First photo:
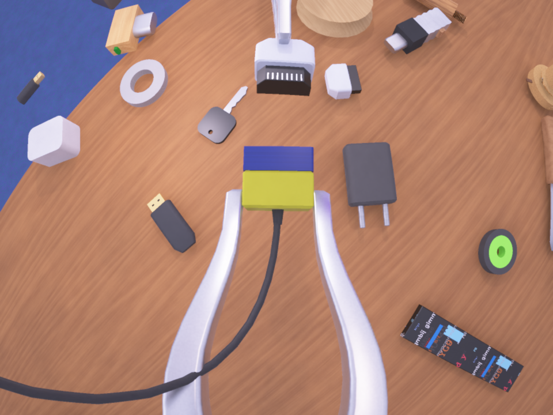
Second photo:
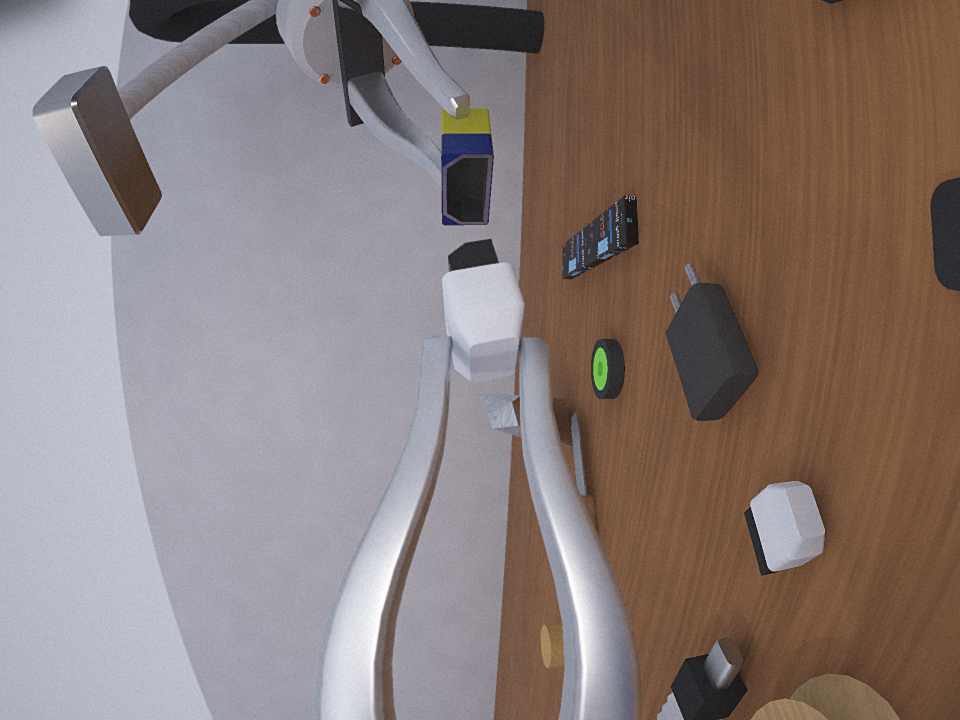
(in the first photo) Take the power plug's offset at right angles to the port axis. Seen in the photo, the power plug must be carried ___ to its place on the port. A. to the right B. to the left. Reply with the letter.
B

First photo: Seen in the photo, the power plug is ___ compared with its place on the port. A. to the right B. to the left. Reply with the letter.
A

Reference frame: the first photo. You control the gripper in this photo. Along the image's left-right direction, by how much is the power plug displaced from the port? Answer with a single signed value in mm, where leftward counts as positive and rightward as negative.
-1.9 mm

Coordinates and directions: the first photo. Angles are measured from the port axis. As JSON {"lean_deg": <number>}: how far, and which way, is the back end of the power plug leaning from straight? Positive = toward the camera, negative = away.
{"lean_deg": -10}

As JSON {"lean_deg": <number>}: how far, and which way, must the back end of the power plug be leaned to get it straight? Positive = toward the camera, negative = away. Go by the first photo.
{"lean_deg": 10}
